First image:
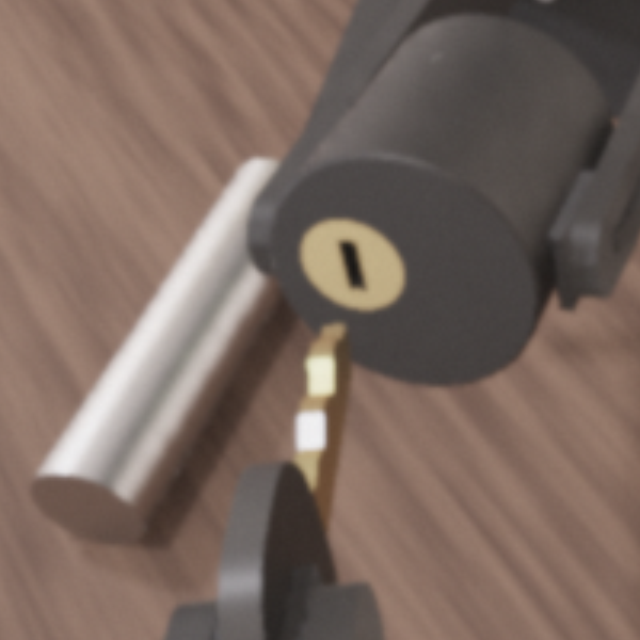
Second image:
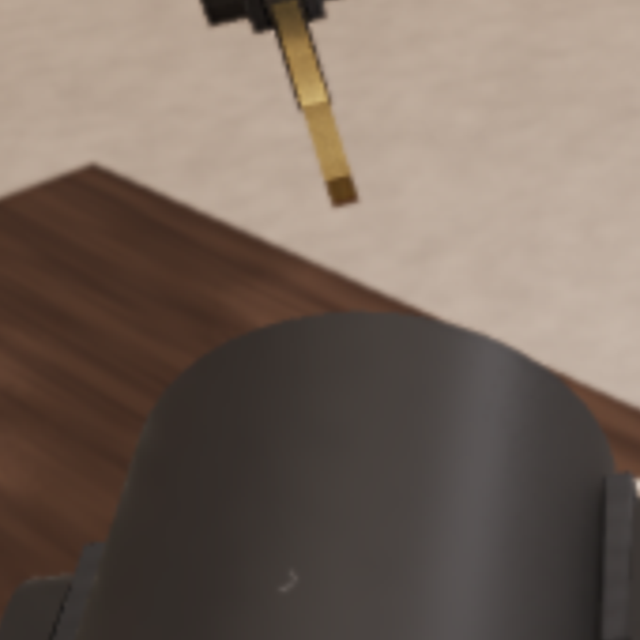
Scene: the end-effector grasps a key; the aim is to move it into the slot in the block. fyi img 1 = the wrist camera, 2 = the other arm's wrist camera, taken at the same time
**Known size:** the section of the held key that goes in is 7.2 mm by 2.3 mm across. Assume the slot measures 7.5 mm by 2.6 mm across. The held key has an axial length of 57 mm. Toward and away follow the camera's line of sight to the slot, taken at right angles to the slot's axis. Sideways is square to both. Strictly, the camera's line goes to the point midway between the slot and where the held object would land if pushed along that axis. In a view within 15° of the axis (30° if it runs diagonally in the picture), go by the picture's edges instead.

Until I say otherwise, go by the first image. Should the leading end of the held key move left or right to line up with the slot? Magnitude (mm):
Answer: Left, 2.8 mm
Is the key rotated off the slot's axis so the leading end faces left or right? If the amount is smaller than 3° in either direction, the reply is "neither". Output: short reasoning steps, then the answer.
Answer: Leading end at (336, 333)
30 mm back along its center line: (305, 517)
If it were straight, that would be at (216, 515)
The difference has a component of 74.9 px right
At about 10.97 px/mm, that's 74.9 / 10.97 = 6.8 mm
Its back end leans asin(6.8 / 30) = 13° that way, so its leading end points left
So: Left
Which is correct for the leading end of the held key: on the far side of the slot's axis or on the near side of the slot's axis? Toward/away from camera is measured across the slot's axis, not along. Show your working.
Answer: The first image: leading end at (336, 333), slot at (352, 265)
The second image: leading end at (341, 188), slot at (464, 462)
Let g be the gap along the axis, d the offset away from the first image's camera, and s the offset to the right in the first image
s ≈ 2.8 mm
In the first image it looks 7.2 mm out along the axis: 0.65 g + 0.76 d - 0.01 s = 7.2
In the second image it looks 22.2 mm out along the axis: 0.68 g - 0.42 d - 0.6 s = 22.2
Solving: g = 26.8 mm, d = -13.4 mm
So: Near side
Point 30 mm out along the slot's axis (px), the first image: (253, 410)
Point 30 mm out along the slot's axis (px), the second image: (490, 234)
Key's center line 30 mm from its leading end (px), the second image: (293, 33)
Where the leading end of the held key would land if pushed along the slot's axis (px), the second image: (294, 392)
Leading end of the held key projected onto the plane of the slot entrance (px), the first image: (418, 208)
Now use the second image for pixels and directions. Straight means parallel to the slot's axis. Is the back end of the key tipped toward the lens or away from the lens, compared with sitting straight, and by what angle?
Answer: Away from the lens, 7°
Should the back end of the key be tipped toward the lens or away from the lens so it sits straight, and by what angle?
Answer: Toward the lens, 7°
